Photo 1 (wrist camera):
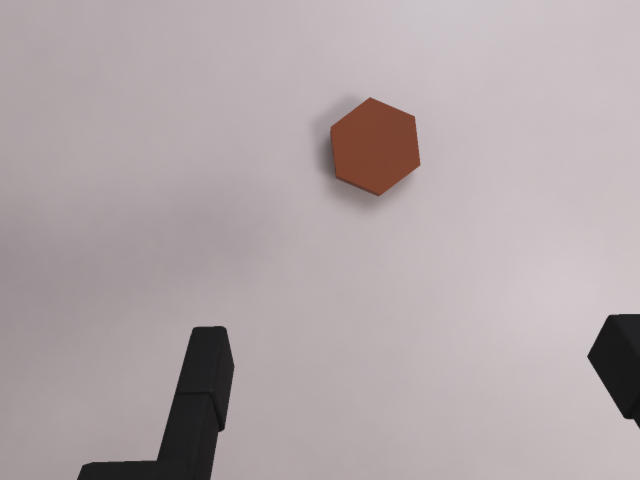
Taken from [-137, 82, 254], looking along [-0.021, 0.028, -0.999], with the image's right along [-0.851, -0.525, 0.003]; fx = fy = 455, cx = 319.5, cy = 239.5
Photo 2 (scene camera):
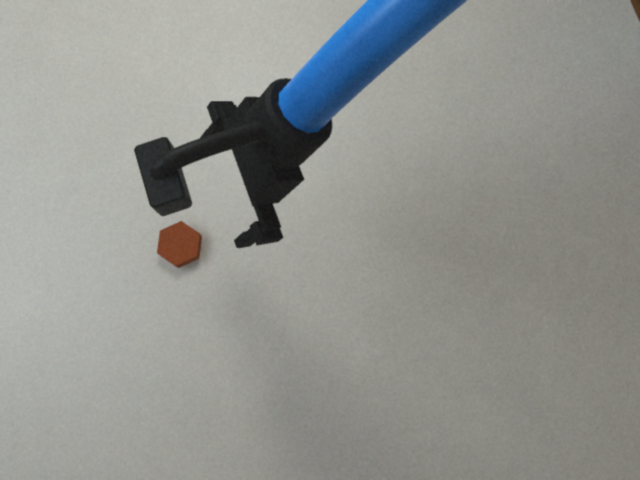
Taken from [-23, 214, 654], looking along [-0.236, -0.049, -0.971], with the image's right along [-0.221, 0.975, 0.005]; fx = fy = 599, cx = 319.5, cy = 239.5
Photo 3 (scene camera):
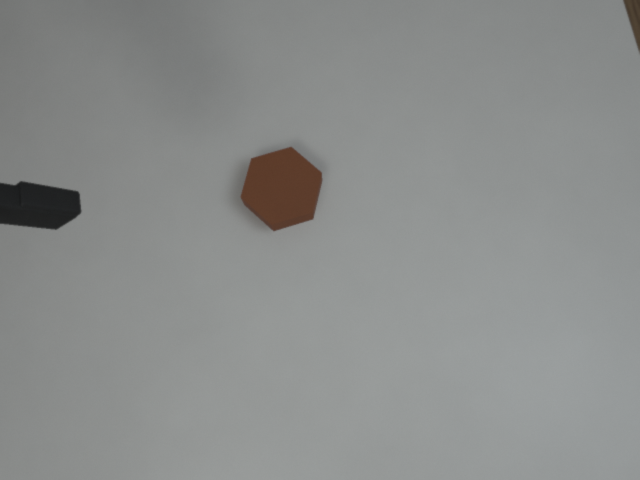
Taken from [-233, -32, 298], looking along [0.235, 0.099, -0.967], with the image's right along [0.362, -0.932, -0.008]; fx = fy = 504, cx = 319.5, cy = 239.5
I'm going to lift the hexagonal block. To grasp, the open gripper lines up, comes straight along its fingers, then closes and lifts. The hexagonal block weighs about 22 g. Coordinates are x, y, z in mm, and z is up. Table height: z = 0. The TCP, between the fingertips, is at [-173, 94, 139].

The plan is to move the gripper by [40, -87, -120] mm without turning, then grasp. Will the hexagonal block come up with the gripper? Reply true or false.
false

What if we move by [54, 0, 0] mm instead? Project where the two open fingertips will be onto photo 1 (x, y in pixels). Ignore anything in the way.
[48, 236] and [417, 225]

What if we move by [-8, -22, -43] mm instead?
[308, 272] and [575, 265]

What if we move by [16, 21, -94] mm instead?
[217, 312] and [419, 306]
